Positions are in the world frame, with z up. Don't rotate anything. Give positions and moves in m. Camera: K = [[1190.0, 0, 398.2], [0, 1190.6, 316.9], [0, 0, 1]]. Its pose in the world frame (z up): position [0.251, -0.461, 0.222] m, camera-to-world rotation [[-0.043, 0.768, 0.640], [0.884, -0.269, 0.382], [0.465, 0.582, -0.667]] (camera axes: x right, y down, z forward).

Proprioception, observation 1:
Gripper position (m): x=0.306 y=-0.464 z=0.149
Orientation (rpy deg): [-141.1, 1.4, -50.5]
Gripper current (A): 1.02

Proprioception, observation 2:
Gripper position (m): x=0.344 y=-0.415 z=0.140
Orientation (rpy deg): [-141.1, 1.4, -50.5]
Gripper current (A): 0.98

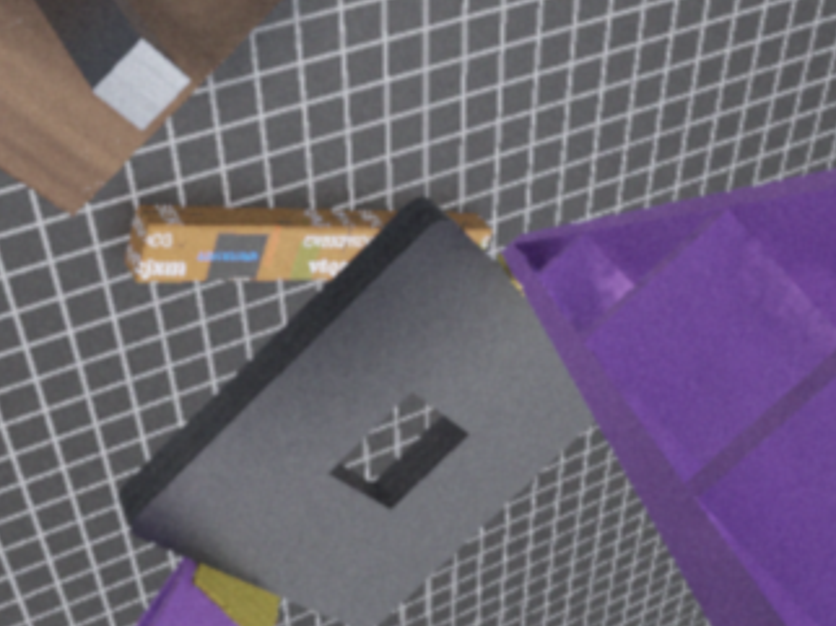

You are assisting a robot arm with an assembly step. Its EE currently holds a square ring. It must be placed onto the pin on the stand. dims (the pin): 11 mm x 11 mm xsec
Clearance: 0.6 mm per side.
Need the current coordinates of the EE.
x=0.344 y=-0.415 z=0.140
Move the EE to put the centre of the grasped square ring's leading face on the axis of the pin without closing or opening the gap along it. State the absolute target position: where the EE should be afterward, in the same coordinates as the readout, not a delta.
x=0.344 y=-0.415 z=0.140
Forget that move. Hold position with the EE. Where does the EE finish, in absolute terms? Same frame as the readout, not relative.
x=0.344 y=-0.415 z=0.140
